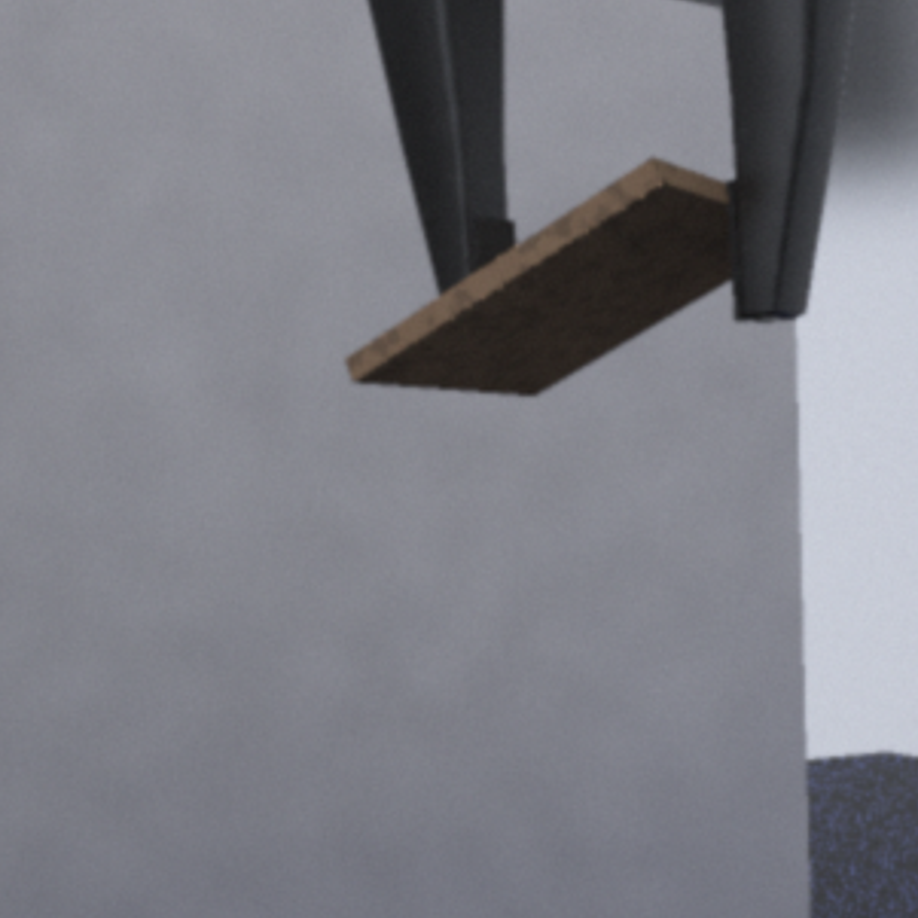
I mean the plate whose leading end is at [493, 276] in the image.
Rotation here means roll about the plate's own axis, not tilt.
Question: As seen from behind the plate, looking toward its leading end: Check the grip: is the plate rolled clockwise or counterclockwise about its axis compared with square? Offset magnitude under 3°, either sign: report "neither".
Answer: clockwise
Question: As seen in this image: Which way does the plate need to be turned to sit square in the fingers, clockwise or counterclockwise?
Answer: clockwise
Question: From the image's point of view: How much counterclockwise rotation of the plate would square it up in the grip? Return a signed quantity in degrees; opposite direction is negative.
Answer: -24
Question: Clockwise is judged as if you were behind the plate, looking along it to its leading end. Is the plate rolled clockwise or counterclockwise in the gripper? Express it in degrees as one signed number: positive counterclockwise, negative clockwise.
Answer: -24
